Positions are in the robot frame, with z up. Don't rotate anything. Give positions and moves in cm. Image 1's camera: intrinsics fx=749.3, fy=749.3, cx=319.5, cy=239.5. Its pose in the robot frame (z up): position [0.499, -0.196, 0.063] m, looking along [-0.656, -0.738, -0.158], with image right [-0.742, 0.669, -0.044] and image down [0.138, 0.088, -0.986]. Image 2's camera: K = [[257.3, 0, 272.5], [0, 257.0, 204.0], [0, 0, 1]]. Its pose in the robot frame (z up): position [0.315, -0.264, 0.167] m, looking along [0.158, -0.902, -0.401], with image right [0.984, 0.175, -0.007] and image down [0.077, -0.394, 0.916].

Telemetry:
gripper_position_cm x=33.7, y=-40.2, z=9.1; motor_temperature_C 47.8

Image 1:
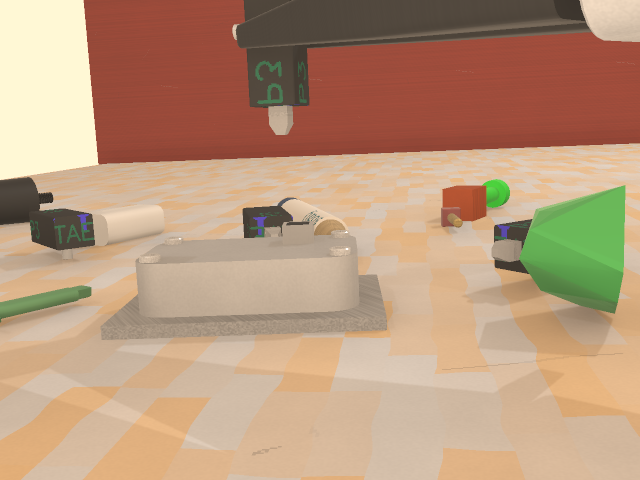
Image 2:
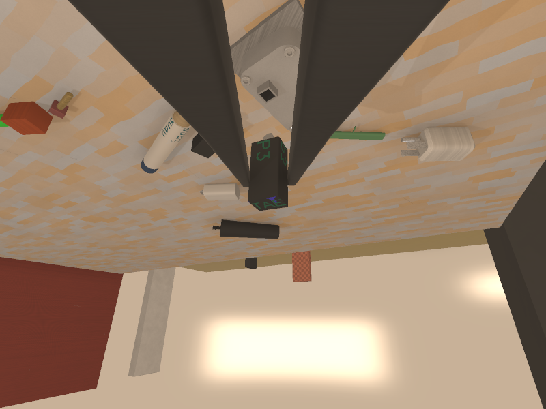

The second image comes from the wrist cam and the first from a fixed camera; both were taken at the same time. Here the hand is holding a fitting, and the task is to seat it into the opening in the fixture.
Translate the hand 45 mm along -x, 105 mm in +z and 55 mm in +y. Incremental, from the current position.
x=-4.5, y=5.5, z=10.5
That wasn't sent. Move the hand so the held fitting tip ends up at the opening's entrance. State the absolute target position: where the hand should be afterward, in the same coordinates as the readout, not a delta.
x=33.4, y=-39.9, z=6.0
